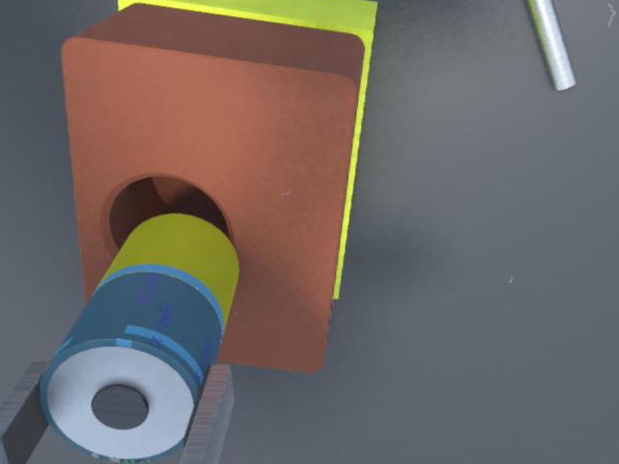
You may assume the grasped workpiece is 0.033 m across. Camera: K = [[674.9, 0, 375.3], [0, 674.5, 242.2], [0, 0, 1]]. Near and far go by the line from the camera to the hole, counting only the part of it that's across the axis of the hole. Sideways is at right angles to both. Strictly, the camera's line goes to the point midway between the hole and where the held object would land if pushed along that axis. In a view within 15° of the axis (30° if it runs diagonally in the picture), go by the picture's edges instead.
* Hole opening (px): [167, 234]
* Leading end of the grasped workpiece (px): [181, 265]
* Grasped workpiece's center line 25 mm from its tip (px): [161, 311]
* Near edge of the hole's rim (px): [192, 188]
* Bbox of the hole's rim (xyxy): [106, 179, 227, 284]
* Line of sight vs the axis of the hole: 34°
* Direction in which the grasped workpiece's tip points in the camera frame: [-0.05, -0.45, 0.89]
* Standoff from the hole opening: 5 mm
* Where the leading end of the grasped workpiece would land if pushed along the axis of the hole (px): [185, 256]
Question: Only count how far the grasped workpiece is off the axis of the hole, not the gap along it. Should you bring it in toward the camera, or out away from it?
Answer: In toward the camera
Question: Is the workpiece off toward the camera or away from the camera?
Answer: away from the camera
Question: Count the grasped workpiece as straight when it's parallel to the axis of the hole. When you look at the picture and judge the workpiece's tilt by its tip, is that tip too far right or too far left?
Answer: The tip is too far left.
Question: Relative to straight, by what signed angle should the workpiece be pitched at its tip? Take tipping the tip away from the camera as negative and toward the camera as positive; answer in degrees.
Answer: +5°
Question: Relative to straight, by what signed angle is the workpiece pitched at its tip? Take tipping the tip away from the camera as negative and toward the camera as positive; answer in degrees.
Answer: -5°
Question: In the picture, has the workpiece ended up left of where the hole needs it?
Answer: No
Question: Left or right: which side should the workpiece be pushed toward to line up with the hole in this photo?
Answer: left
